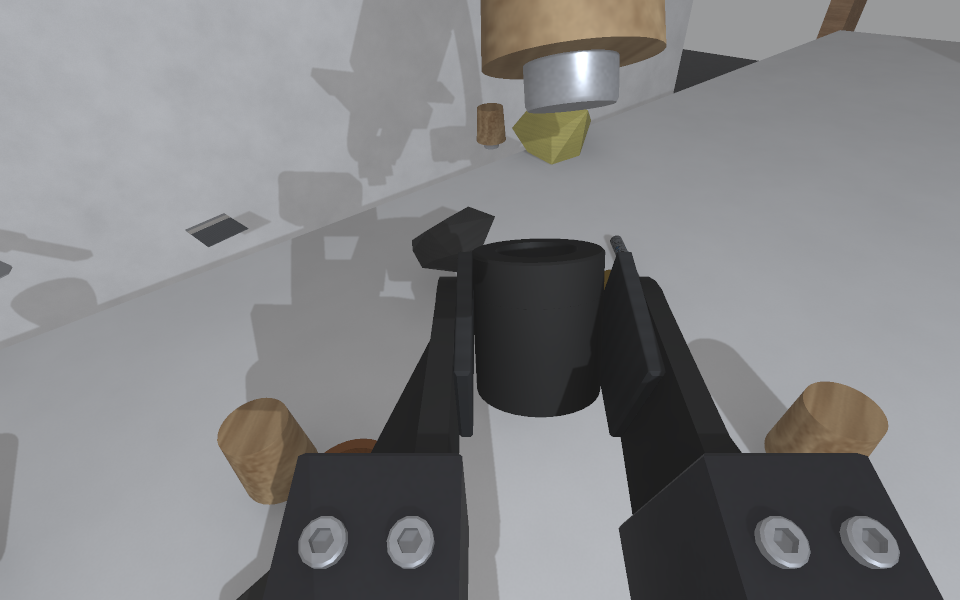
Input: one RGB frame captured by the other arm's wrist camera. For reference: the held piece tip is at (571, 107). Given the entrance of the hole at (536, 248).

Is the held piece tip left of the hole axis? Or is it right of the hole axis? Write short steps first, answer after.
Tip at (571, 107), hole at (536, 248)
Gap along the axis ≈ 22.6 mm
Pushed straight in, it lands at (569, 251)
Its miss has a component of 32.9 px right
Scale that way ≈ 5.83 px/mm
Offset = 32.9 / 5.83 = 5.6 mm
Final answer: Right
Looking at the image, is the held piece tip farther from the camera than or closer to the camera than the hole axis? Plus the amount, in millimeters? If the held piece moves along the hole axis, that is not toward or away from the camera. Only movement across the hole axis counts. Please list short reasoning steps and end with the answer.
Tip at (571, 107), hole at (536, 248)
Gap along the axis ≈ 22.6 mm
Pushed straight in, it lands at (569, 251)
Its miss has a component of 2.7 px closer to the camera
Scale that way ≈ 1.08 px/mm
Offset = 2.7 / 1.08 = 2.5 mm
Final answer: Closer, 2.5 mm
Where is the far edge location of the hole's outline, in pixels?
(537, 241)
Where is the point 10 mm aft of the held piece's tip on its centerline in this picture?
(569, 34)
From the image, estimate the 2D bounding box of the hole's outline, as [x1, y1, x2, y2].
[495, 241, 577, 257]
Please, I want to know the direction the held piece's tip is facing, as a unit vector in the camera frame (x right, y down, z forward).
[0.09, 0.95, 0.29]
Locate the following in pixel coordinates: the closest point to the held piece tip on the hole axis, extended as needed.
(535, 111)
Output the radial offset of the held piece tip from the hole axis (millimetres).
6.2 mm
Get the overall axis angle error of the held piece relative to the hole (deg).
2 deg
